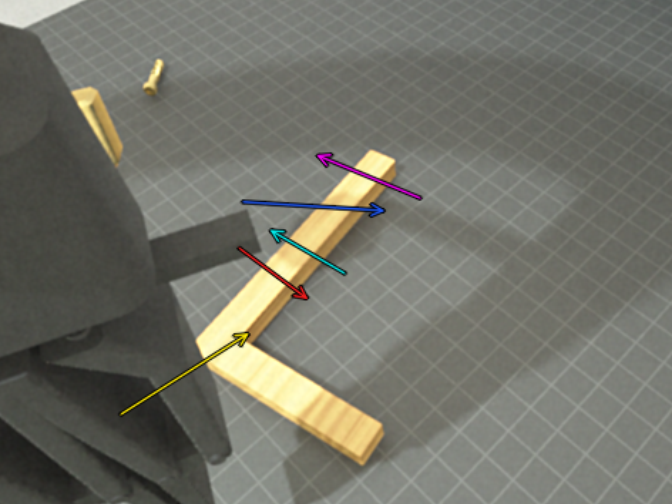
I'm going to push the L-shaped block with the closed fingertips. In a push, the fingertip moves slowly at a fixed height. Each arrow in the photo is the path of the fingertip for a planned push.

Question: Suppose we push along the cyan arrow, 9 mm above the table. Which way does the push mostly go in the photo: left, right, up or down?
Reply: left

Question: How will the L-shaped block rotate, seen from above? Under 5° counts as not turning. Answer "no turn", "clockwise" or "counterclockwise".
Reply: counterclockwise
